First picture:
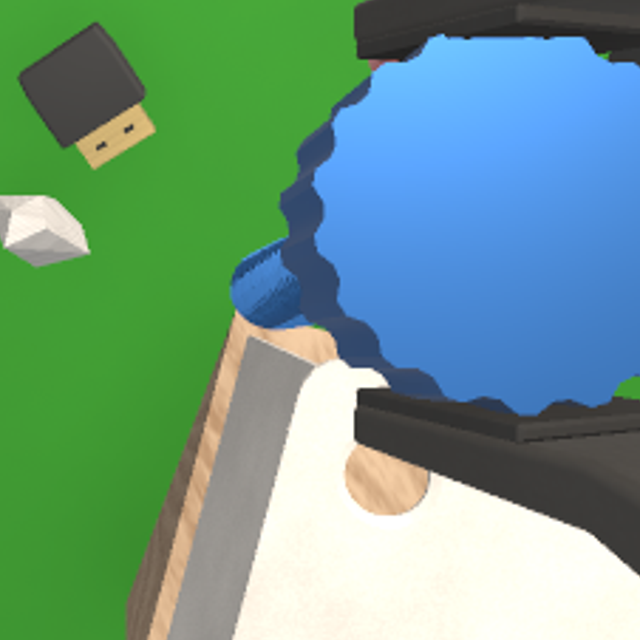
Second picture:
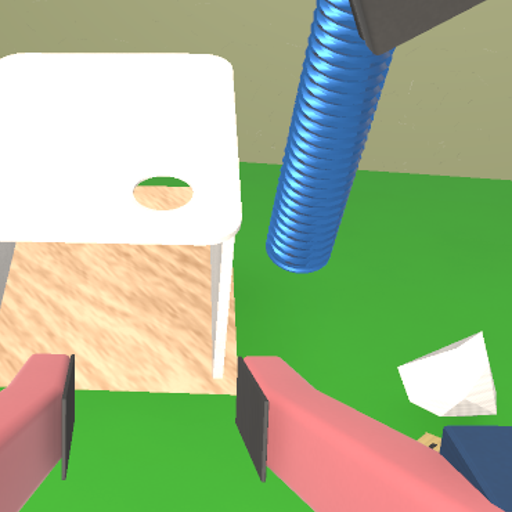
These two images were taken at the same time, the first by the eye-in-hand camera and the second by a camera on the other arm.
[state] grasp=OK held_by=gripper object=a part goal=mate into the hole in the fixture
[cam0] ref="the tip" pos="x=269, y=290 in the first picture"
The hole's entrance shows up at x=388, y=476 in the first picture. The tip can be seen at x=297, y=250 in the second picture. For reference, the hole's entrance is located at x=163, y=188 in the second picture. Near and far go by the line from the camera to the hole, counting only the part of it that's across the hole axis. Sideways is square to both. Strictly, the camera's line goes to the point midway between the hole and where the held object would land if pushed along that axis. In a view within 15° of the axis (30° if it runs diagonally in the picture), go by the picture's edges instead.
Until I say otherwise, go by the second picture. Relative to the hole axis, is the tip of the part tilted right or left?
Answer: left
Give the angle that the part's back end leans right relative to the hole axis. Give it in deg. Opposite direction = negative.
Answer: 3.0
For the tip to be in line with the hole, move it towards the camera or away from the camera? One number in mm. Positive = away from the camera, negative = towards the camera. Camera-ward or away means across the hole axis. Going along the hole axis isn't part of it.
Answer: 27.6
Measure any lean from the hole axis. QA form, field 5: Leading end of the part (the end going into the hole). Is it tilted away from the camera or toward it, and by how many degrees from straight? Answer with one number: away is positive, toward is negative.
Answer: 7.4°
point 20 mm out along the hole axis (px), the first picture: x=432, y=505
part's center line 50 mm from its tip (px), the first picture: x=355, y=263
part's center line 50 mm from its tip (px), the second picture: x=341, y=80
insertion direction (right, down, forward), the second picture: [0.03, 0.73, 0.68]
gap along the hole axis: 5.1 mm
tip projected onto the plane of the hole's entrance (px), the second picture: x=295, y=265
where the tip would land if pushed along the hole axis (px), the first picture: x=263, y=288
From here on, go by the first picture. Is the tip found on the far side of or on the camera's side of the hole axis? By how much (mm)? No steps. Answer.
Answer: camera's side, 38.4 mm
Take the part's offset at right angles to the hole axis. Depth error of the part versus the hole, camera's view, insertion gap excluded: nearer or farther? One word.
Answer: nearer
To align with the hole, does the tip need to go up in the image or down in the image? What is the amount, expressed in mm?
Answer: down, 22.7 mm
